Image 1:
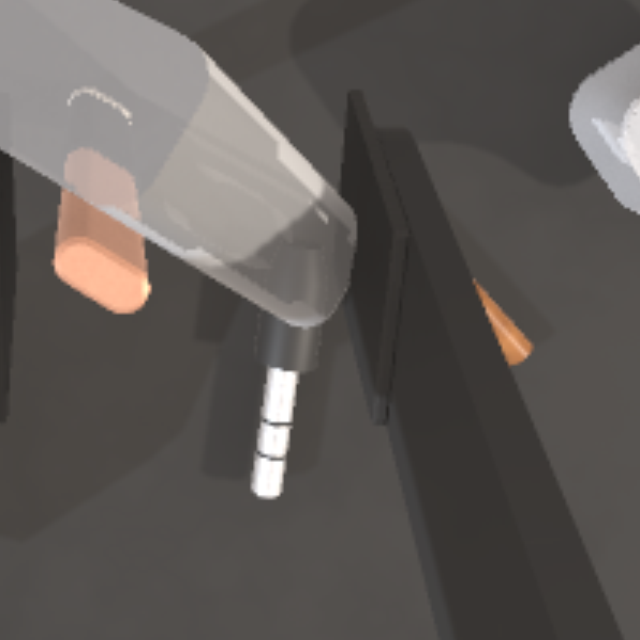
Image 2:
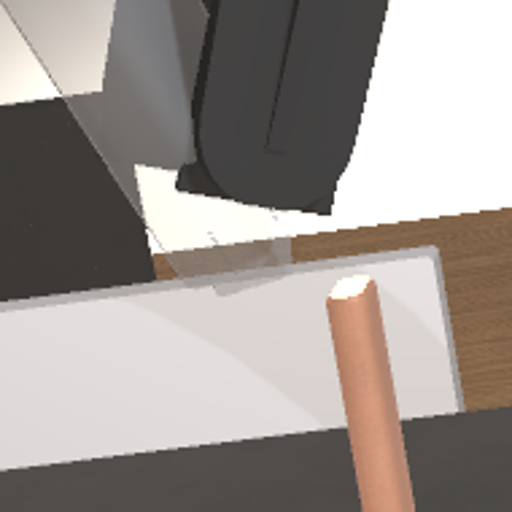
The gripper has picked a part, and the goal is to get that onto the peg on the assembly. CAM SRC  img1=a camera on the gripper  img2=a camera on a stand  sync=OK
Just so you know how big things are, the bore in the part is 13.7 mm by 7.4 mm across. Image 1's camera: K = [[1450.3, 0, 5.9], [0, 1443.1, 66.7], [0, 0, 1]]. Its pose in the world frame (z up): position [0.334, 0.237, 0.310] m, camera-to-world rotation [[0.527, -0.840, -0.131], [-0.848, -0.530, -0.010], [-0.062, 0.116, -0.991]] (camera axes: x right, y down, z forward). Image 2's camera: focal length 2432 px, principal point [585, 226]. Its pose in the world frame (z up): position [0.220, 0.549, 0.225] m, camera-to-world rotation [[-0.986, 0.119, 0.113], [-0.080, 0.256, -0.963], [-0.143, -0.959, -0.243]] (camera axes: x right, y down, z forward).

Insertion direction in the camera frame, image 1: [0.06, -0.12, 0.99]
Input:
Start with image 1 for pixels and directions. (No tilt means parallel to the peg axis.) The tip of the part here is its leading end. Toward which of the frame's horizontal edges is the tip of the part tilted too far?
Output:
Toward the bottom edge
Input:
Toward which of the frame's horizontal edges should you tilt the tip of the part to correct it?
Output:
Toward the top edge
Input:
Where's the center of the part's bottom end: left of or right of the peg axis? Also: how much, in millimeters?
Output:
Right, 16.0 mm
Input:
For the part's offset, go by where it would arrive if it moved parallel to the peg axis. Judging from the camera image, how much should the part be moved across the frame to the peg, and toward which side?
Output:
16.0 mm toward the left
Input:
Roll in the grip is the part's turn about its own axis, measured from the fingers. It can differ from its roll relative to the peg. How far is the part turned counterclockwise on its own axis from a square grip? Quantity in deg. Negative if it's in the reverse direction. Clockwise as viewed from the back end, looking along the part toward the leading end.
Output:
-34
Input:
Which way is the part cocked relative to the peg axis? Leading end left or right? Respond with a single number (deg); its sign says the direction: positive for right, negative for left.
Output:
21
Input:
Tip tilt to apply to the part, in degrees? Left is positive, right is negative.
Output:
+21°
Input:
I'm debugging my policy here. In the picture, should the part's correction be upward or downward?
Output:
Downward
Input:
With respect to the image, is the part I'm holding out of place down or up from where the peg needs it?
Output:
up
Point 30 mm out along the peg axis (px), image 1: [102, 352]
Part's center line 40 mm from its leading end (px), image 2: [139, 55]
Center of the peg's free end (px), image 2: [350, 286]
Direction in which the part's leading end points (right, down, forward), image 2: [0.31, 0.66, 0.68]
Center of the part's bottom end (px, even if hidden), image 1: [239, 225]
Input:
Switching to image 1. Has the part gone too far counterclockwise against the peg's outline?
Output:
Yes
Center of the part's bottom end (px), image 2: [255, 245]
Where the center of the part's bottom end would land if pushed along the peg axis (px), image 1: [234, 214]
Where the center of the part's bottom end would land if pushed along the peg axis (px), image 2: [261, 281]
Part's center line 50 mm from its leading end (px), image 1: [86, 109]
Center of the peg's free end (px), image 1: [101, 276]
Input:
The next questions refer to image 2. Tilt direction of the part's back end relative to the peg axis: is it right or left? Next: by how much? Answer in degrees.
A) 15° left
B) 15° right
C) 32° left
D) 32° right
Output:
A
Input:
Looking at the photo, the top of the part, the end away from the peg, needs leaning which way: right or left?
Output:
right
